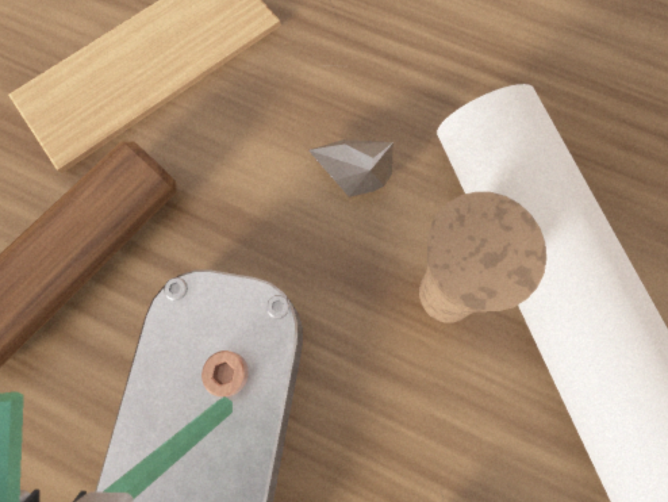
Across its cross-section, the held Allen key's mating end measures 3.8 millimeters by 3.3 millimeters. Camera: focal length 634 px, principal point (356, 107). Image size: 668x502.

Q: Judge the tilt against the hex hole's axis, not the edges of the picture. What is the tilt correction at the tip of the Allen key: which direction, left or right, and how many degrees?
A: Left, 12.2°
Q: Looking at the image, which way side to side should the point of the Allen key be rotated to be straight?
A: Left
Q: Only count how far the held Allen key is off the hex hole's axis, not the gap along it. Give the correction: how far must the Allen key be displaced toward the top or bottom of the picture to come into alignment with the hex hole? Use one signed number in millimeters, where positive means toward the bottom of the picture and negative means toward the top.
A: -6.0 mm
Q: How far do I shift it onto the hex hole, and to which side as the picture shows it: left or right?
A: 2.6 mm to the left
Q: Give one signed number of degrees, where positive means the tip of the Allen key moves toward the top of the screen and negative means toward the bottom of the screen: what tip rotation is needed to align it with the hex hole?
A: -17.2
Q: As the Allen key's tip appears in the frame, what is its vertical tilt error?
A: Tip tilted up
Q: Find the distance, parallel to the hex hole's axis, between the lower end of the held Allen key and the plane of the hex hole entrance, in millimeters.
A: Hard to tell when looking along the axis: roughly 0 to 10 mm. A look from the side would help.
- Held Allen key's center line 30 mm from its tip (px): (138, 478)
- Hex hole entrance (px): (222, 373)
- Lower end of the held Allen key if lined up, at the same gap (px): (214, 372)
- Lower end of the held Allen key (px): (225, 406)
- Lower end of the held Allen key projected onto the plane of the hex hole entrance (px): (233, 405)
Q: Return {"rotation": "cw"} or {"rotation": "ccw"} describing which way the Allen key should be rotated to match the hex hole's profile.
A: {"rotation": "cw"}
